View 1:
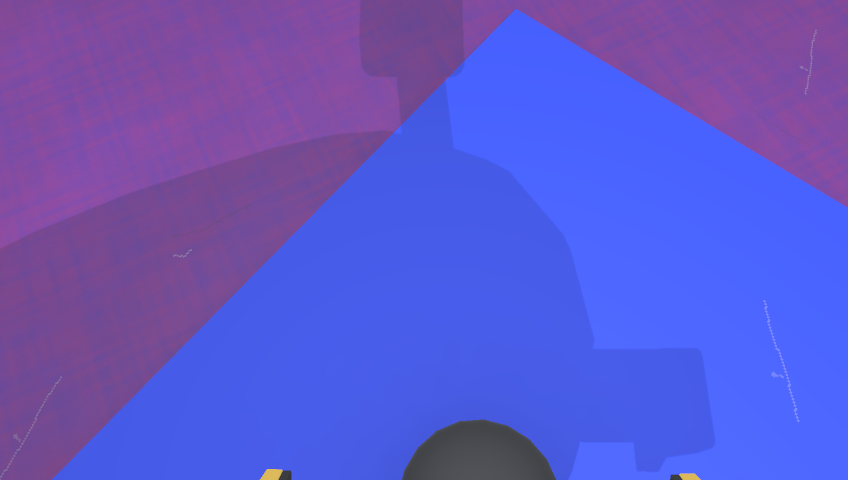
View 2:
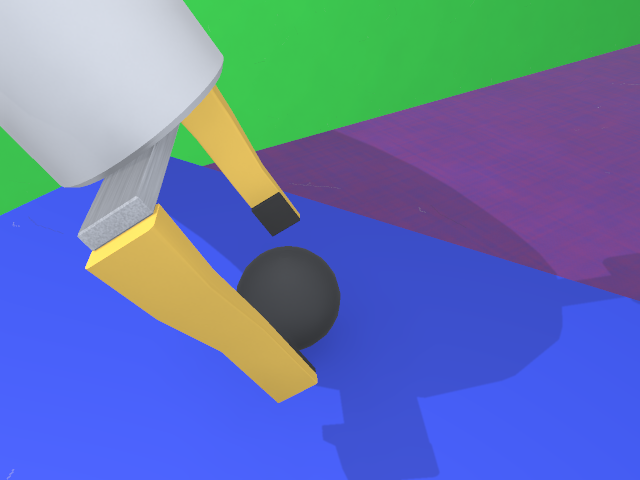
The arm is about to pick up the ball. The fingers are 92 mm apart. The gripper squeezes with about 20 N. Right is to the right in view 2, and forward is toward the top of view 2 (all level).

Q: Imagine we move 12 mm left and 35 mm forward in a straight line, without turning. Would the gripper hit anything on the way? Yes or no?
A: Yes
